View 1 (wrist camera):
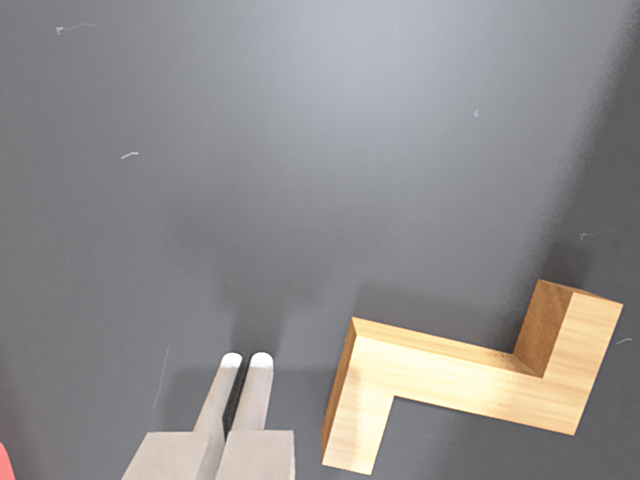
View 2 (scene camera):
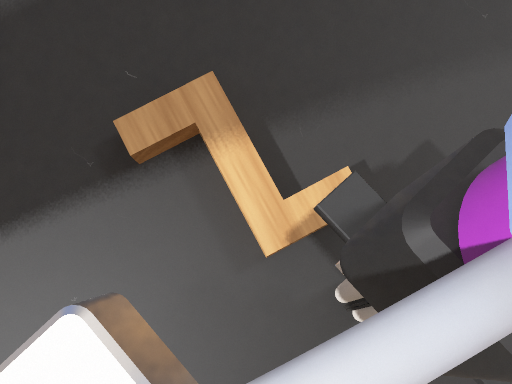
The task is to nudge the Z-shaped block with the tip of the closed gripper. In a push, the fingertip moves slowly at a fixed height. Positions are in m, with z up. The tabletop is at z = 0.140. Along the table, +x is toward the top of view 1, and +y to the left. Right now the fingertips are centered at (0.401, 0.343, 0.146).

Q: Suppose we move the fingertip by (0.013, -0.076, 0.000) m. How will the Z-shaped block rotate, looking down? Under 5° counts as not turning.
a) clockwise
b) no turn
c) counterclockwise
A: a

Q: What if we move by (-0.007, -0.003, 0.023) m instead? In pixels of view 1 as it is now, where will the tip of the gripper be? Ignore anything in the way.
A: (243, 417)

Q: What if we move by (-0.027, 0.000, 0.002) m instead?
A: (249, 428)

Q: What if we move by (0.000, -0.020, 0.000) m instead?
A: (296, 365)
